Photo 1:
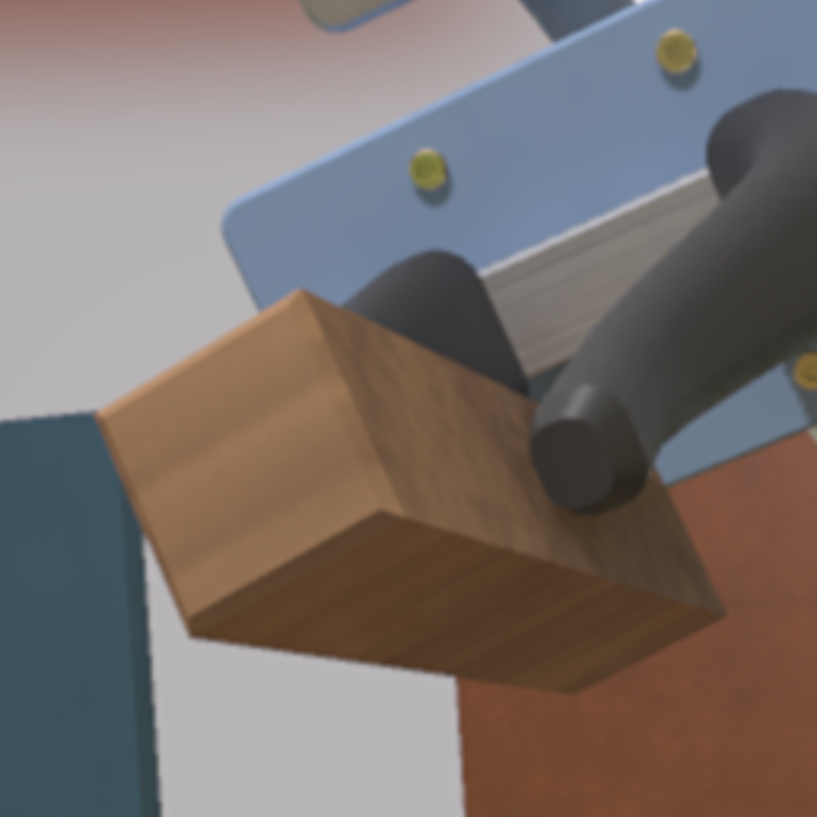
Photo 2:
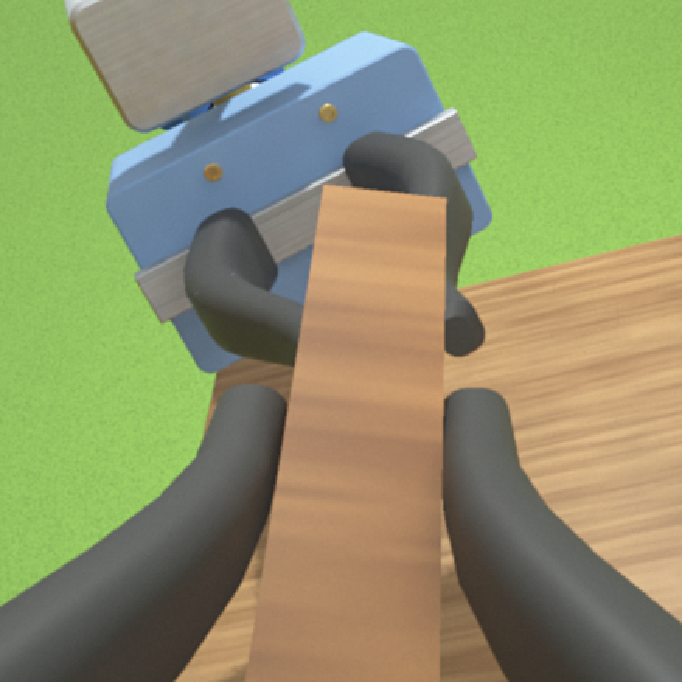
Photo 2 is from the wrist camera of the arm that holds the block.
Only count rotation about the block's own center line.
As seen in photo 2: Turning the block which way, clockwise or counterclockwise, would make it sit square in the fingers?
Counterclockwise

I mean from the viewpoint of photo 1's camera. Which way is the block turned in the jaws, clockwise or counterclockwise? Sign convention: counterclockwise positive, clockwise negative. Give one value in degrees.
6

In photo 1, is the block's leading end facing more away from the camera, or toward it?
Toward
